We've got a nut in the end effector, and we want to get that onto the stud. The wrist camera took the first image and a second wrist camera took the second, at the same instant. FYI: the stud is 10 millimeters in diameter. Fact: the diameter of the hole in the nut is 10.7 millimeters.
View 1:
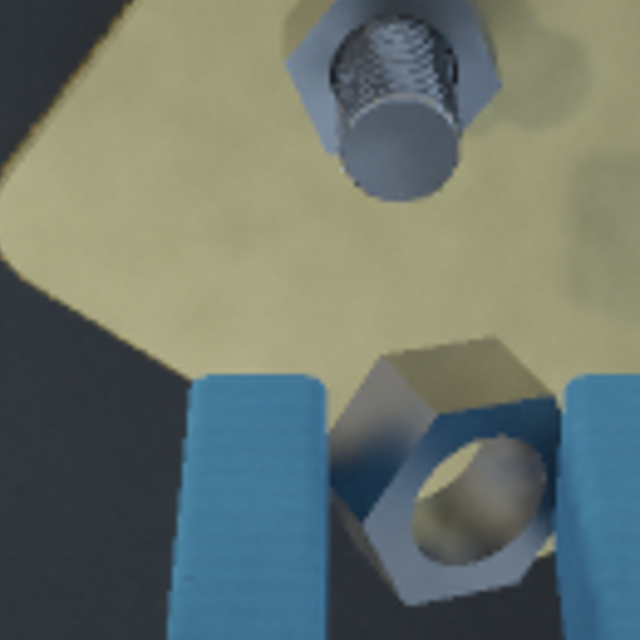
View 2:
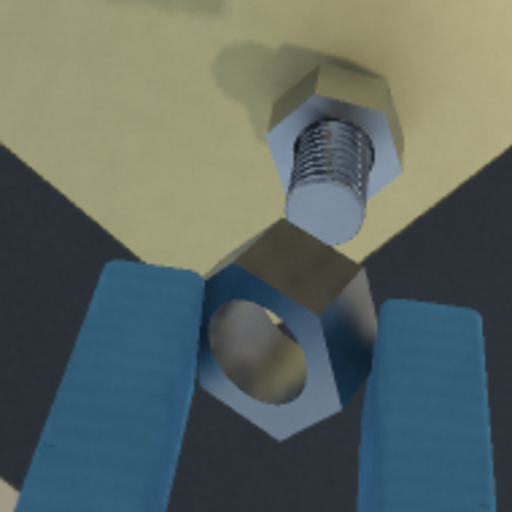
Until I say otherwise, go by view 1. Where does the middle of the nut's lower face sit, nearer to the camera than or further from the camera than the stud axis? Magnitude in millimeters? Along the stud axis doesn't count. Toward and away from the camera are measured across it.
9 mm further

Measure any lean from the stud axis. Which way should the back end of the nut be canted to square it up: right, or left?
It should be canted left.

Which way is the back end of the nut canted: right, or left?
It's canted right.
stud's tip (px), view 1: (401, 151)
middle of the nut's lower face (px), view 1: (421, 439)
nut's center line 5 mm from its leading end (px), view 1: (454, 475)
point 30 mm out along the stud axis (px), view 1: (421, 365)
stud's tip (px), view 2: (324, 214)
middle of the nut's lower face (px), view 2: (305, 301)
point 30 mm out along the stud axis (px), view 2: (294, 400)
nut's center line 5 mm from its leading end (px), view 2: (277, 331)
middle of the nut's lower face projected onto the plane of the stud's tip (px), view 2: (330, 151)
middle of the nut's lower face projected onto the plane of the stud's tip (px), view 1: (403, 248)
